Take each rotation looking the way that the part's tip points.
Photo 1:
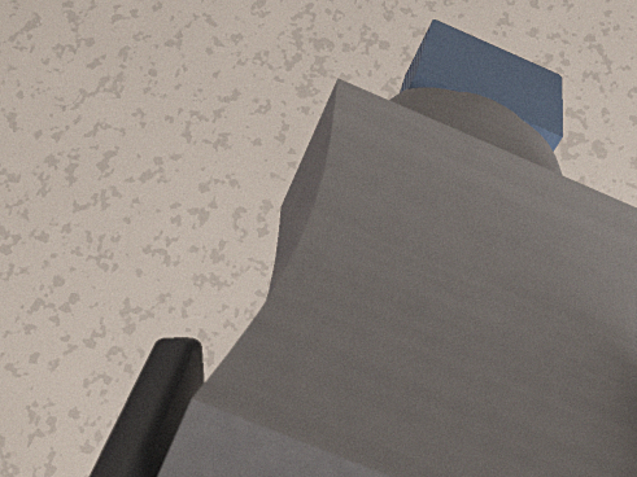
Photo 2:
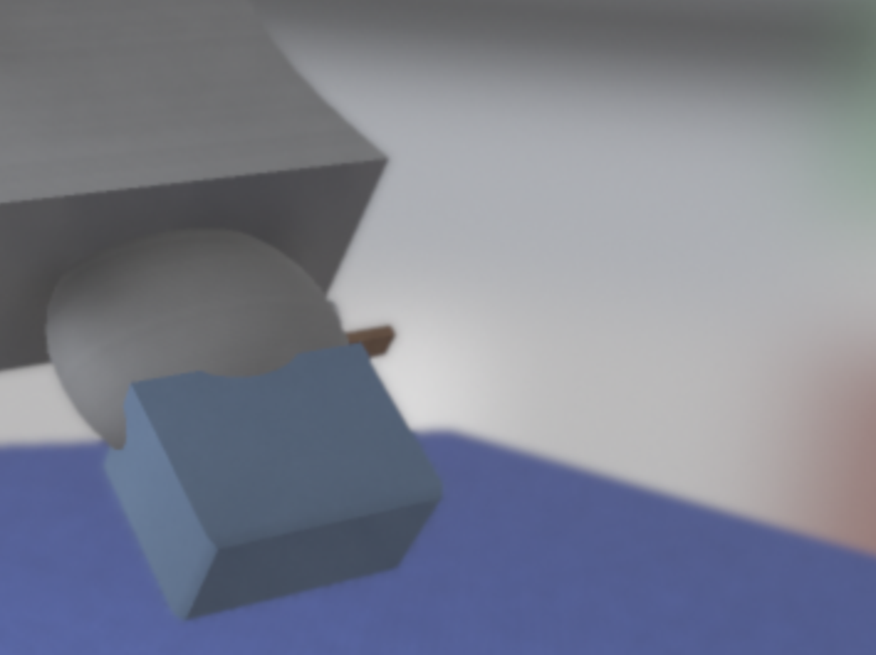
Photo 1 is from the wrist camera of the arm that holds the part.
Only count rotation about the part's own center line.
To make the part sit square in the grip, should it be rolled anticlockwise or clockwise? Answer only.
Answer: anticlockwise

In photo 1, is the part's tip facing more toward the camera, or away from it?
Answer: away

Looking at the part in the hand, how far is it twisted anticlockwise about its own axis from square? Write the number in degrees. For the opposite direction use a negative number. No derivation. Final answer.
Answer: -20
